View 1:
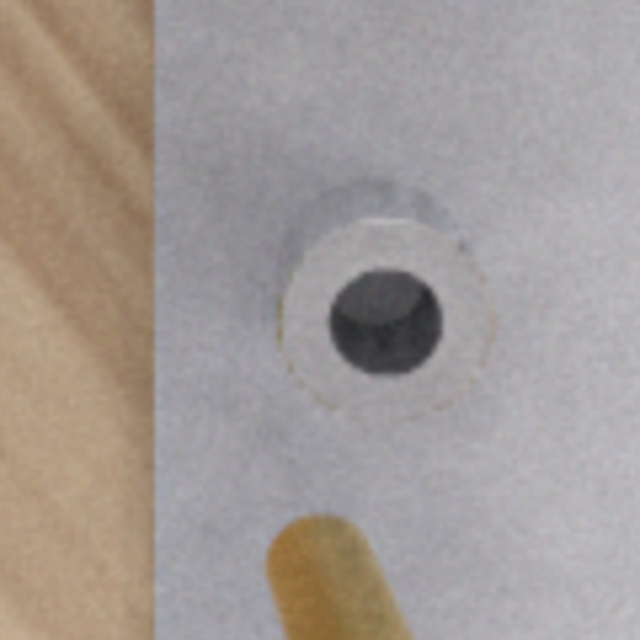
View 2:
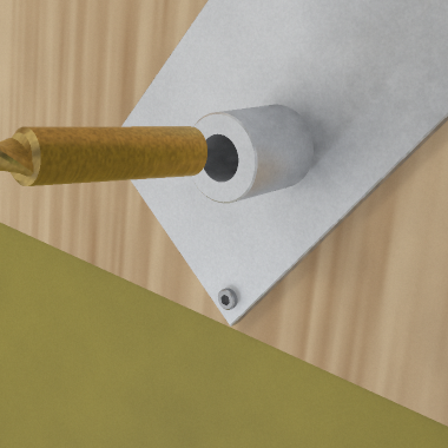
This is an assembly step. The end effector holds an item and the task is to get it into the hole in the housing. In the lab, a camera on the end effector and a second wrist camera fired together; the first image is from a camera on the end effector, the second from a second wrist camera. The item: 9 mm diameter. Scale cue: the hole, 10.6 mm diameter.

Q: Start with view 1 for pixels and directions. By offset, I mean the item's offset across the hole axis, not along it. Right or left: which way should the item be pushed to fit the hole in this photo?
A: It should be pushed to the right.

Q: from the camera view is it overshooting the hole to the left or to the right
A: to the left

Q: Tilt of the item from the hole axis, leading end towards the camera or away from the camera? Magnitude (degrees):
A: 1 degree towards

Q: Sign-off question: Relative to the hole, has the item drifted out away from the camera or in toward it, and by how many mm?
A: Out away from the camera, 13 mm

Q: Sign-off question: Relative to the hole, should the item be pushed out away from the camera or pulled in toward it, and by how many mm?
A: In toward the camera, 13 mm

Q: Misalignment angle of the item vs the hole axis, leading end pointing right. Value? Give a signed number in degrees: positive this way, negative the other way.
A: -7

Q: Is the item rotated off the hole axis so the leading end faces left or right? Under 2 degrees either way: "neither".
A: left

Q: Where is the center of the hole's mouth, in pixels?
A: (386, 323)

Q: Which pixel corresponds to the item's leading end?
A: (317, 560)

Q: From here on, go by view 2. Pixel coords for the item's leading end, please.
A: (193, 151)

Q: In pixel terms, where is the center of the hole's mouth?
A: (219, 158)

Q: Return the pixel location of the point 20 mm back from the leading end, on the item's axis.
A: (104, 154)

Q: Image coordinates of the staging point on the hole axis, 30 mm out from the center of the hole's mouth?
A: (118, 178)

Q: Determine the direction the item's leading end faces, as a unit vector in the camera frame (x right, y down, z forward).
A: [0.72, -0.02, 0.69]

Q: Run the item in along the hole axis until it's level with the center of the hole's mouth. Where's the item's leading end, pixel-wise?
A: (273, 136)

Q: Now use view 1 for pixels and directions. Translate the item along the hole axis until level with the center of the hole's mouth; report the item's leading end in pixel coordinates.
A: (312, 462)

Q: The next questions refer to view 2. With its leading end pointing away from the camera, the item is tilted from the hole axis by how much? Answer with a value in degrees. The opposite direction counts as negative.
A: -4

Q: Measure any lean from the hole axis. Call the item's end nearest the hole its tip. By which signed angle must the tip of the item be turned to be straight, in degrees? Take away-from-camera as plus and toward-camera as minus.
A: +4°
